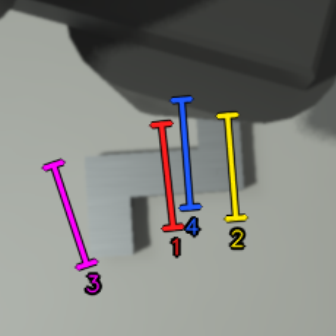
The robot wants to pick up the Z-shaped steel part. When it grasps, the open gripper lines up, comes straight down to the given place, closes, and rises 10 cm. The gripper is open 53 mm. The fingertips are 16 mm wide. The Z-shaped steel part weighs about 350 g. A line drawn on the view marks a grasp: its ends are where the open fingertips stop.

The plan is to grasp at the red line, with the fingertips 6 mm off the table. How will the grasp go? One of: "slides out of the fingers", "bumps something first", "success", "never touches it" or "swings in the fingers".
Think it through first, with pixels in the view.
Open fingertips: (161, 124) and (173, 227)
Way in: clear.
The fingers overlap it by 9 mm from their tips.
Width at the pads: 21 mm
Once gripped, the pads press on it head-on.
Weight: about 350 g
Center of mass: (164, 174), 1 mm horizontally from the middle of where it's gripped
The pads can hold that.
Answer: success
